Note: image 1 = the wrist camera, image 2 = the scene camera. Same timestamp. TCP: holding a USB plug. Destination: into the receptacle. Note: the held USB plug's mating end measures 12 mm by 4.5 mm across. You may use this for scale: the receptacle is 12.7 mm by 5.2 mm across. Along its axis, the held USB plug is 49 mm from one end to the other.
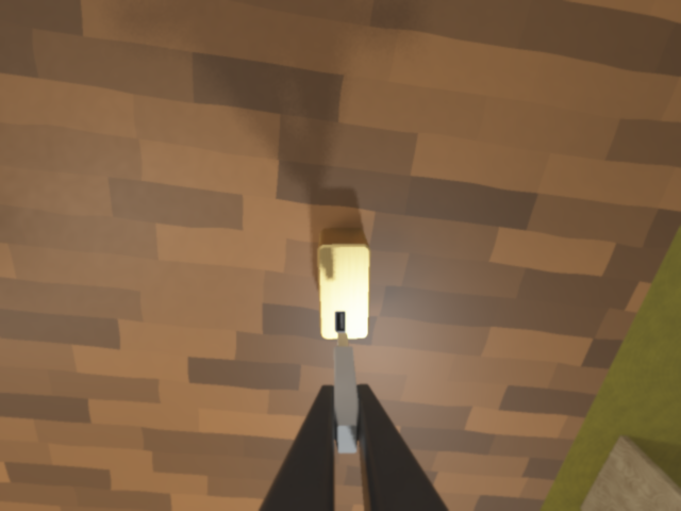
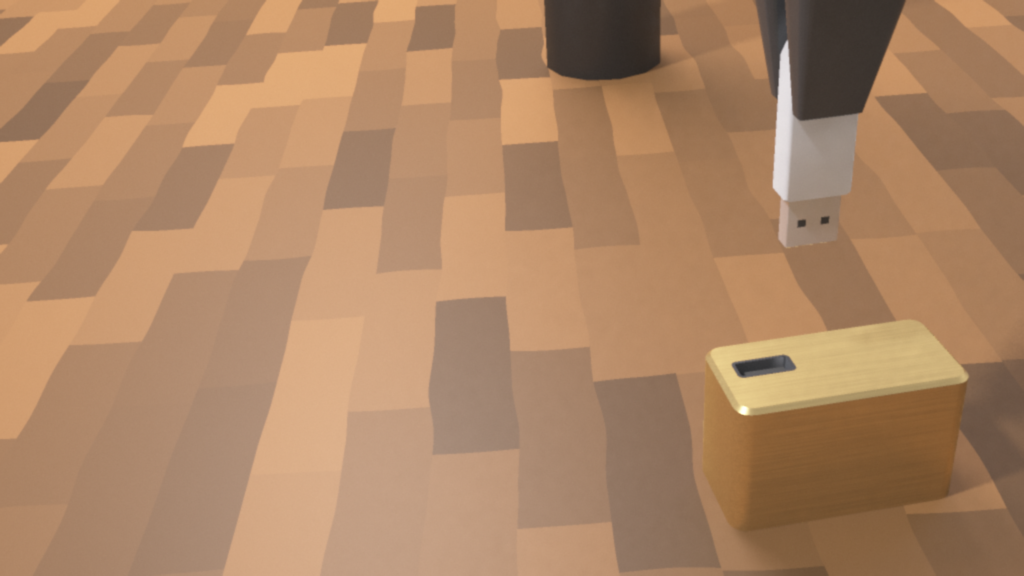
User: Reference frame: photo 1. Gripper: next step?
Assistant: Move the USB plug 0.5 mm left and 8.3 mm farther from the camera. Then guide it straight in.
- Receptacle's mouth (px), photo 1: (340,321)
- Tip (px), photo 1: (342,343)
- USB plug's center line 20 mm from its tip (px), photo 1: (344,374)
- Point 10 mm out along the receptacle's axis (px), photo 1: (340,331)
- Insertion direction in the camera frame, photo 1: [-0.02, -0.33, 0.94]
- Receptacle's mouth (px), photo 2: (763,366)
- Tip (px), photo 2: (807,240)
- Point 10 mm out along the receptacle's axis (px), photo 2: (765,330)
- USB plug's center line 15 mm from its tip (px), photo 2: (812,178)
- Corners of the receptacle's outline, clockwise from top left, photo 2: (734,364), (785,356), (793,368), (741,376)
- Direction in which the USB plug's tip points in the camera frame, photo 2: [0.06, 0.86, 0.51]
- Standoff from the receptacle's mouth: 32.6 mm
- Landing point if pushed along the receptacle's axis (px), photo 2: (798,361)
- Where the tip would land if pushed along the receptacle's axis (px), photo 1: (340,308)
